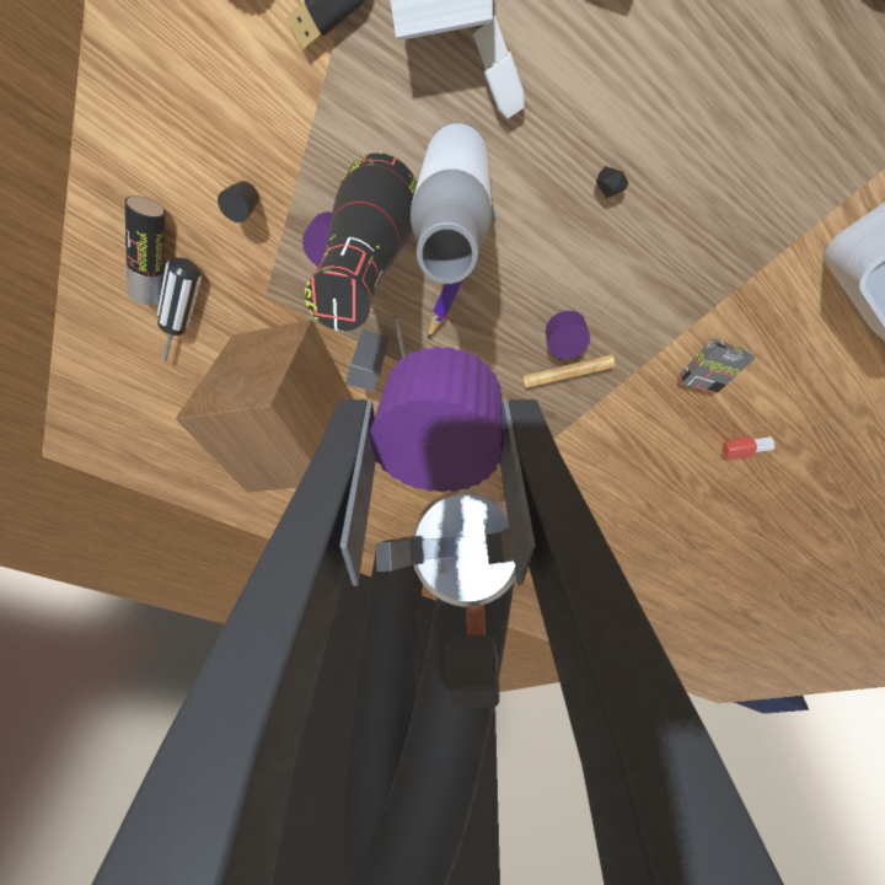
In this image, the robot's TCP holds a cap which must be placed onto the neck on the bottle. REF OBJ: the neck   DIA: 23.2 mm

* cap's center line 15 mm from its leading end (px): (437, 437)
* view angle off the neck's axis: 24 deg
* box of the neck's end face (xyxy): [417, 224, 476, 283]
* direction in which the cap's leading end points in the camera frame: [0.10, -0.71, 0.70]
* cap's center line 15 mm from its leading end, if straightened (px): (439, 440)
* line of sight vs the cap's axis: 40 deg
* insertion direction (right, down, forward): [0.06, -0.74, 0.67]
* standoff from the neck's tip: 77 mm
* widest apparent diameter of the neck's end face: 59 px
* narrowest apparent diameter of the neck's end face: 58 px

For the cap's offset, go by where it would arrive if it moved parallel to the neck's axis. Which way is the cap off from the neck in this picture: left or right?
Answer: right

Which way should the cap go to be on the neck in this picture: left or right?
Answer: left

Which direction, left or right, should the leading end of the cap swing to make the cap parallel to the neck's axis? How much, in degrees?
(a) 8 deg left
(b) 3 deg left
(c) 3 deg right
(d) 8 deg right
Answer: b

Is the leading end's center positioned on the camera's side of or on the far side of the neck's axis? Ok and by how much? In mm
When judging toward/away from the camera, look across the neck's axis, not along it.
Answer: far side, 2 mm
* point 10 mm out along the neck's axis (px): (445, 267)
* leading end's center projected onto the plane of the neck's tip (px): (453, 261)
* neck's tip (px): (447, 255)
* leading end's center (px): (443, 396)
